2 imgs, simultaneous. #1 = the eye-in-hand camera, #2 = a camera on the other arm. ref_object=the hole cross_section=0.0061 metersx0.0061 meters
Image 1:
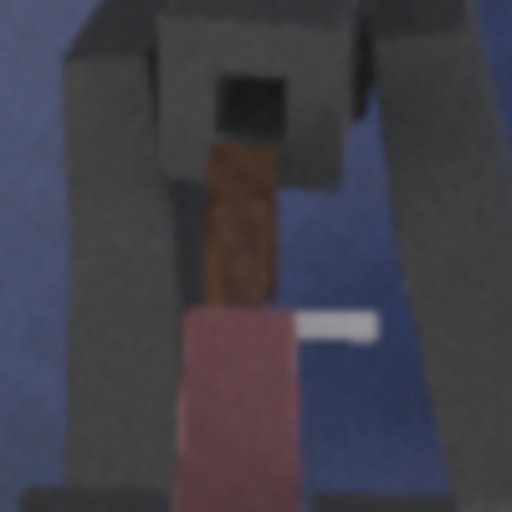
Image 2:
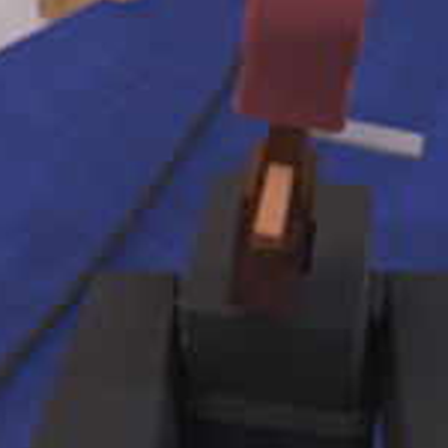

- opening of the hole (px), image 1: (251, 105)
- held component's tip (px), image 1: (242, 171)
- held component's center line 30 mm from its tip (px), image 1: (239, 421)
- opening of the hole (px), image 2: (280, 243)
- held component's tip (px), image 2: (264, 284)
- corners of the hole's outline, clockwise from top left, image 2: (254, 213), (317, 220), (308, 275), (242, 266)
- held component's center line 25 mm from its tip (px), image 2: (299, 70)
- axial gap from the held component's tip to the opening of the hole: 1.5 mm
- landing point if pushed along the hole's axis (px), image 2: (265, 295)
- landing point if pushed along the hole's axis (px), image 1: (245, 161)
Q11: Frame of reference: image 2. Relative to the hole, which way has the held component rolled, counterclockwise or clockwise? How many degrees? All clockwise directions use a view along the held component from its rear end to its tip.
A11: 0°
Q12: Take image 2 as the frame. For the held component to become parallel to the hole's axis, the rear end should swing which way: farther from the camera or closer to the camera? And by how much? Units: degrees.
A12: farther, 2°
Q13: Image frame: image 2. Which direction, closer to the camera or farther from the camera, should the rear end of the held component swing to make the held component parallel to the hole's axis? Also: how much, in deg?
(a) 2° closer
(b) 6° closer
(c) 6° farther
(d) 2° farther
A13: d
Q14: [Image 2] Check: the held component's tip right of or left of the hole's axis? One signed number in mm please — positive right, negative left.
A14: -1.6
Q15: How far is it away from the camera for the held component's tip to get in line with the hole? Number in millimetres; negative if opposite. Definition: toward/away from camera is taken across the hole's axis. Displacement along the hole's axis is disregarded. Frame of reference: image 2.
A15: 5.4
